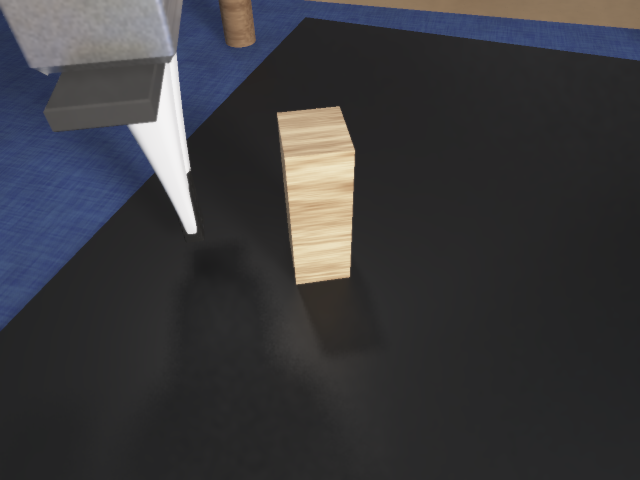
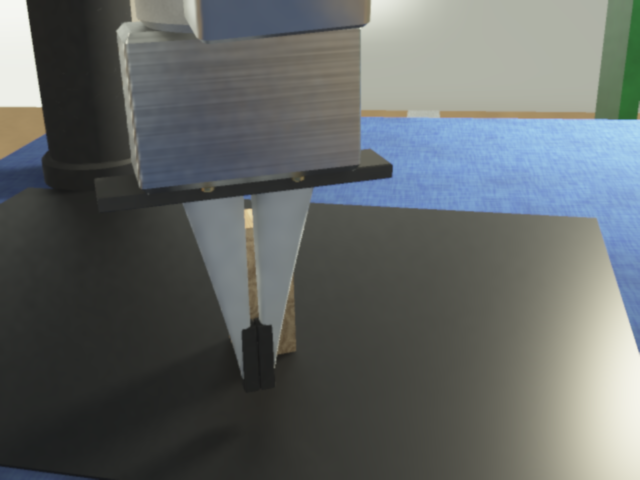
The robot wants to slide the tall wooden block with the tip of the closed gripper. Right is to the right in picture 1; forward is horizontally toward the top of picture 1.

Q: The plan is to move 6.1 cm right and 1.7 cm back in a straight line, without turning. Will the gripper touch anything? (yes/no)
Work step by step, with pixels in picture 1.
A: Path of the gripper's tip: (195, 231) to (330, 258)
Height above the table: 1.2 cm to 1.2 cm
After 4.0 cm, a finger hits the tall wooden block at (285, 158).
Answer: yes
